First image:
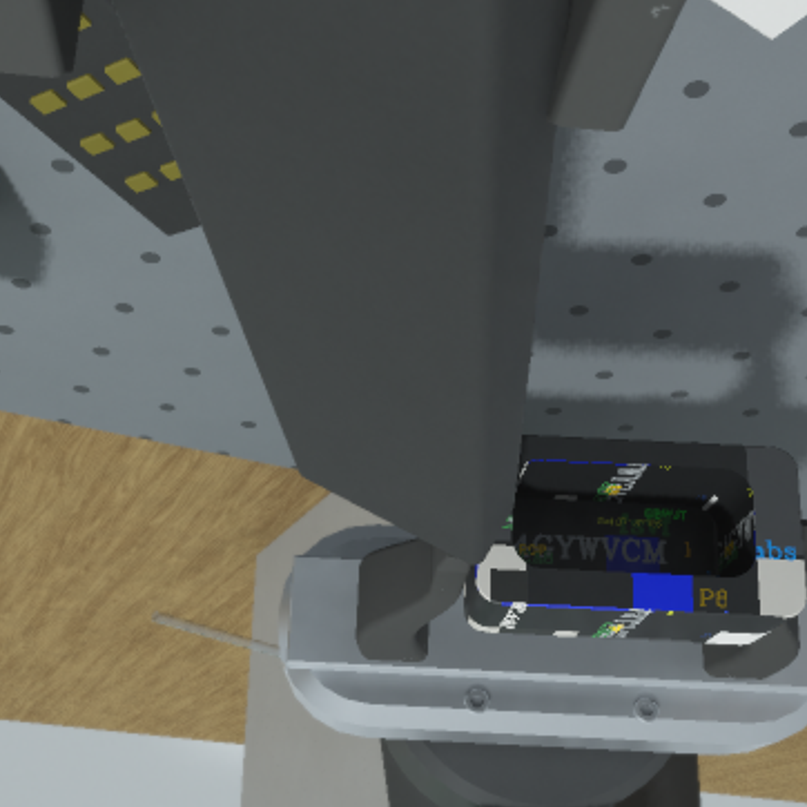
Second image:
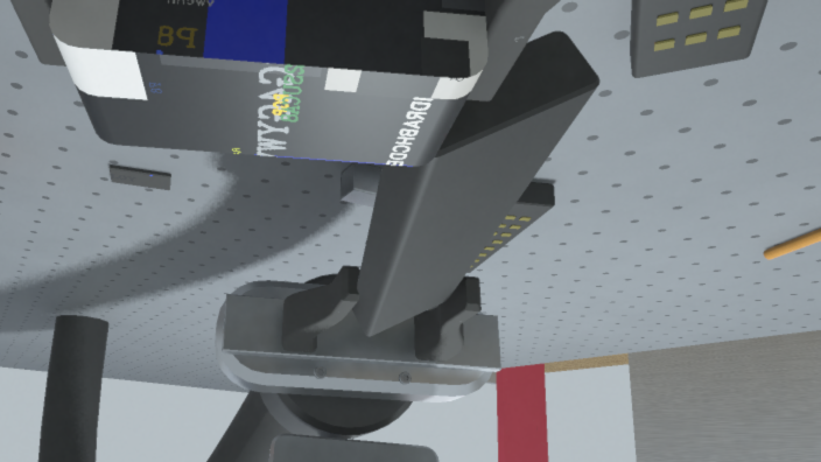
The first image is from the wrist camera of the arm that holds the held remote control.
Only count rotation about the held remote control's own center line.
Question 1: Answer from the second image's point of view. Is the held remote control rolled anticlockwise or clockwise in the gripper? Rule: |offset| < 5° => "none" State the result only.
Anticlockwise

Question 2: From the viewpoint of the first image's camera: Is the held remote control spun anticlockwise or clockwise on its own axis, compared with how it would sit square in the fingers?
Clockwise
